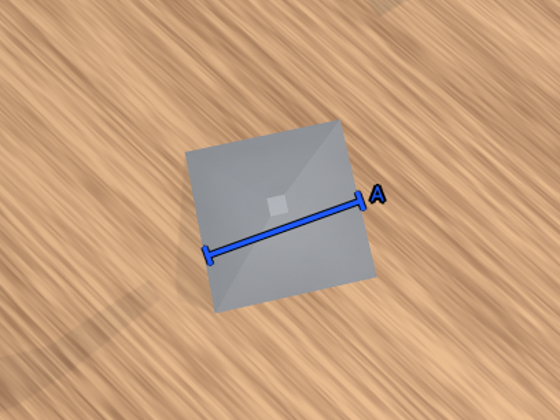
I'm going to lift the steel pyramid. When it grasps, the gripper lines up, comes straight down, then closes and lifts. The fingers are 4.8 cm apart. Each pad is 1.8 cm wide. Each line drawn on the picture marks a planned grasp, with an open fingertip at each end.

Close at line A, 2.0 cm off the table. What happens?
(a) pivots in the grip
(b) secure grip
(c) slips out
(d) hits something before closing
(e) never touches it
c
